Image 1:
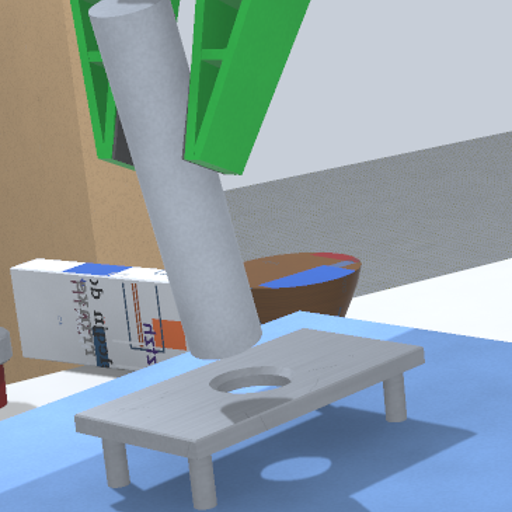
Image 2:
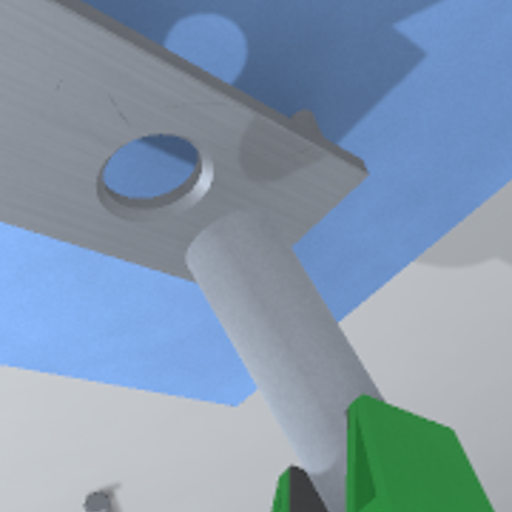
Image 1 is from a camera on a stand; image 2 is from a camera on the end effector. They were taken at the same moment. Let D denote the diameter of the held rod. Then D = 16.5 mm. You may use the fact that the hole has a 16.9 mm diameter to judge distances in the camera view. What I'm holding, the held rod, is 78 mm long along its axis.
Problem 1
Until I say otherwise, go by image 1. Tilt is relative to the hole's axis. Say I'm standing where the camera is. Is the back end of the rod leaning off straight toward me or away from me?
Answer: Toward

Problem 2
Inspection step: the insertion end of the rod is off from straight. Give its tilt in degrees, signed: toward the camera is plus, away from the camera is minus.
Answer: -10°

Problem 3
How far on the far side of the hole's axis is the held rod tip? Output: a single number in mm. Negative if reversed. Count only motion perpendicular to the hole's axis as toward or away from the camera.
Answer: -8.7

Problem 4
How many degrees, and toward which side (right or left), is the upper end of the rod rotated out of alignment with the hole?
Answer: 9° to the left

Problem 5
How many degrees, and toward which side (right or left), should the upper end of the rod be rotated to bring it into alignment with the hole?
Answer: 9° to the right

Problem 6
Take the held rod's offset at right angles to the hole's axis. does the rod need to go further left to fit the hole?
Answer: no

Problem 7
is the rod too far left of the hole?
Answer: yes
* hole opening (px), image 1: (253, 379)
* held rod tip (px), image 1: (225, 341)
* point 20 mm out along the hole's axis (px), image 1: (243, 294)
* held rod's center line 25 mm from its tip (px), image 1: (196, 239)
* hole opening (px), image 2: (155, 180)
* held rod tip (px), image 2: (229, 240)
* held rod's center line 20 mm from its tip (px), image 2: (287, 337)
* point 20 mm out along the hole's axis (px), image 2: (188, 273)
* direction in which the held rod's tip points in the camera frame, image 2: [-0.49, -0.84, 0.22]
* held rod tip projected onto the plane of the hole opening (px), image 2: (209, 187)
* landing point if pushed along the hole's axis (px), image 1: (231, 393)

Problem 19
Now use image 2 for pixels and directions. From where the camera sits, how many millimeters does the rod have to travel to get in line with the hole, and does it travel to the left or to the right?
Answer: 8.1 mm, to the left

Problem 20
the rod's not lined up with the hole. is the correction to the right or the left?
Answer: to the left
